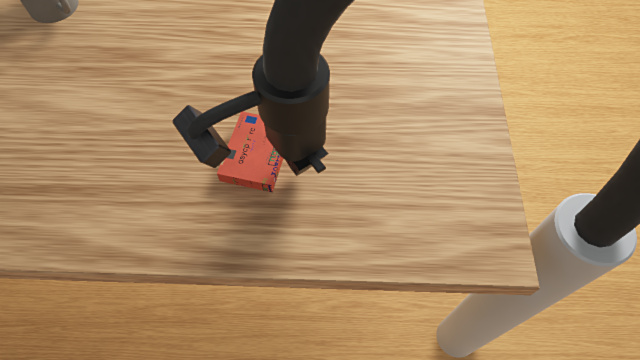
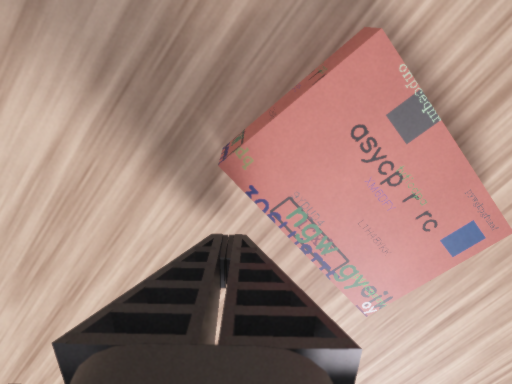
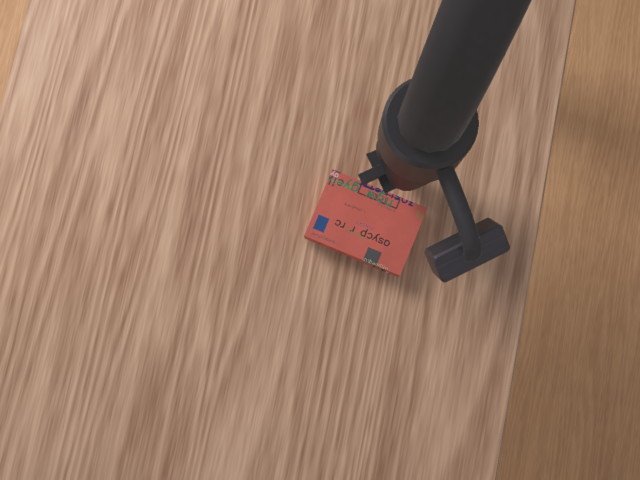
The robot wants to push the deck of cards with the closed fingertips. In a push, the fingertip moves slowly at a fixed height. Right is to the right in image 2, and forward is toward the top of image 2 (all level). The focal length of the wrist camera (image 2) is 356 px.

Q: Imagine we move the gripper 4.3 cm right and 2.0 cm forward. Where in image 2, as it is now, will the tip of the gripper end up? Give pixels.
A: [336, 207]

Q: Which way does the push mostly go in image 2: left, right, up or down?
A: right

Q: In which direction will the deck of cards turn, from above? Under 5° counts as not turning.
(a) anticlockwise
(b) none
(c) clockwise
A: b

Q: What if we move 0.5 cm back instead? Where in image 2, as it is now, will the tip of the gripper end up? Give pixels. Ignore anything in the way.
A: [229, 257]
